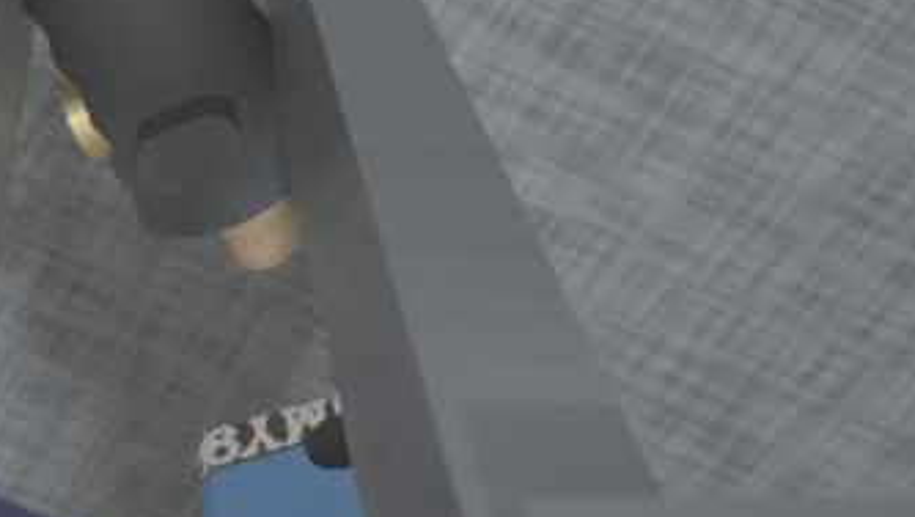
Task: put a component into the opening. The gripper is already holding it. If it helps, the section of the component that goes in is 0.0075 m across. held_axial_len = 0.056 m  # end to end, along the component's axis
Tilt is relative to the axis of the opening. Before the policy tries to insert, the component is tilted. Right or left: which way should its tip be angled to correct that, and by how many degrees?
Left, 6 degrees

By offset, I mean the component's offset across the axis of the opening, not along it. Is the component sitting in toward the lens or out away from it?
out

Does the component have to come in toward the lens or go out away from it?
in
